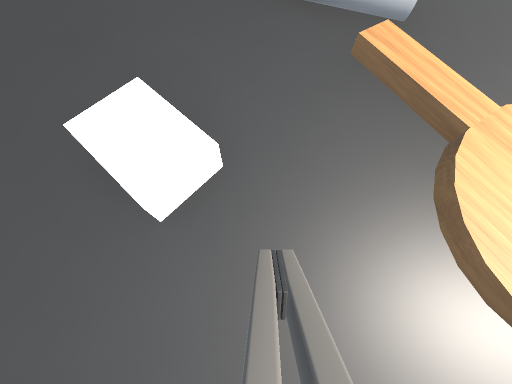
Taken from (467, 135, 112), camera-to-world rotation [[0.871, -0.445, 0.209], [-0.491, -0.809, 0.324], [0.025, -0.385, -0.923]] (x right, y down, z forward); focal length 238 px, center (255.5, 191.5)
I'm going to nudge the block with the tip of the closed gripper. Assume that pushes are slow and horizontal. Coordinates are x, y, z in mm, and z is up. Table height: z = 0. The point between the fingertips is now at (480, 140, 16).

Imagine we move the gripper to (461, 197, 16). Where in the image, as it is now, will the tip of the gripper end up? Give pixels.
(173, 169)

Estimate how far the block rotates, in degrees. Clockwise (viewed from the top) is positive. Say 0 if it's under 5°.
0
